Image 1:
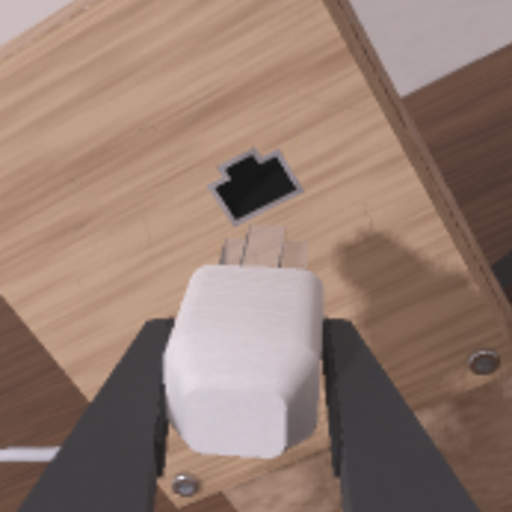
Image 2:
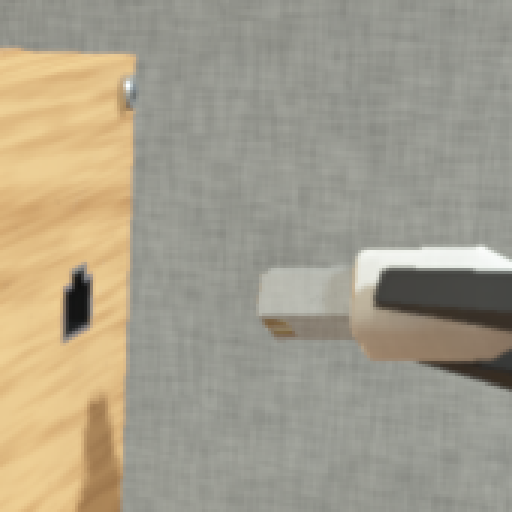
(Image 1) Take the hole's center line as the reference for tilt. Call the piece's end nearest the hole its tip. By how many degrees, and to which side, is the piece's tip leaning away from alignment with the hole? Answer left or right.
3.4 degrees, right

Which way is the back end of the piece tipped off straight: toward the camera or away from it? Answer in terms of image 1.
The back end is tipped toward the camera.

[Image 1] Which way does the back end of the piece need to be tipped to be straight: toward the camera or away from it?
The back end needs to be tipped away from the camera.

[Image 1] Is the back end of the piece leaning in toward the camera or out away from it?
toward

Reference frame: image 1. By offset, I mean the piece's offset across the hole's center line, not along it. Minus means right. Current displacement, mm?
-2.6 mm

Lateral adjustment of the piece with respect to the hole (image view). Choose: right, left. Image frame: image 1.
Left

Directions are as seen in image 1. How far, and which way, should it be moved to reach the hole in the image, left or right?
2.6 mm left

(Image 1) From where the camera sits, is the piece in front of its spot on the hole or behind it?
in front

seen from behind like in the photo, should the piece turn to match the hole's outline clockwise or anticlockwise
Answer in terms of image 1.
anticlockwise
